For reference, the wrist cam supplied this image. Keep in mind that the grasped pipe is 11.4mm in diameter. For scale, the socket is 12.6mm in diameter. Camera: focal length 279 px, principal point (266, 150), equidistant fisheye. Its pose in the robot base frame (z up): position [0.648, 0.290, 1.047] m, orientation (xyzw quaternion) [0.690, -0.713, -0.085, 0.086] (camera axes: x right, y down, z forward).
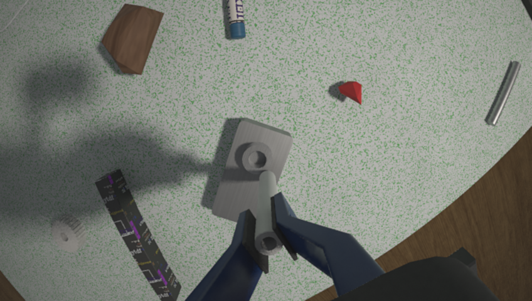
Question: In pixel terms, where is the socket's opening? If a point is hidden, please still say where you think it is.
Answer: (257, 160)
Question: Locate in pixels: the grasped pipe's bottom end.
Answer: (267, 178)
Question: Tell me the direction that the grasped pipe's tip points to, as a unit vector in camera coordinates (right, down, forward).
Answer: [0.00, -0.18, 0.98]
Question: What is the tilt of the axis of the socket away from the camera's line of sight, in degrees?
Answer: 15.8
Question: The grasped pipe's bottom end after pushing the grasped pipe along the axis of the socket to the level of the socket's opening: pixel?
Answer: (267, 177)
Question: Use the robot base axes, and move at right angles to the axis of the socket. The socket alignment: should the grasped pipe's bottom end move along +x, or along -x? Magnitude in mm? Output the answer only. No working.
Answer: 13.1 mm +x
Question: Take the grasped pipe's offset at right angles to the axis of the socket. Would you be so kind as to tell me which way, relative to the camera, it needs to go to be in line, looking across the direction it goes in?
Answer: Toward the camera
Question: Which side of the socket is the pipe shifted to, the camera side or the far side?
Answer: The far side, 12.7 mm.
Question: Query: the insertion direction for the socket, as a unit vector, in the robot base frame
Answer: [0.00, 0.00, -1.00]
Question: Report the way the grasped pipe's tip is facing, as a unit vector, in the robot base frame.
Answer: [-0.06, 0.00, -1.00]
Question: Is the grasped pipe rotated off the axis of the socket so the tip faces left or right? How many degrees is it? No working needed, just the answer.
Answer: 0.4 degrees right
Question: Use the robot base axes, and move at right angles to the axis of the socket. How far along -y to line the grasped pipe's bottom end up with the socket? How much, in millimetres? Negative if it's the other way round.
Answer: -6.6
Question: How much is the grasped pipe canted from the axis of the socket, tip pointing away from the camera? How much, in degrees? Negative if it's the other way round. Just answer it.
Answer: 3.2
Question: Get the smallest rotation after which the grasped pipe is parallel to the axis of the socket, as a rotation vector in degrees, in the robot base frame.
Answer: [0, -3, 0]
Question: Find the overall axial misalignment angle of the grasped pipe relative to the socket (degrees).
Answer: 3.2
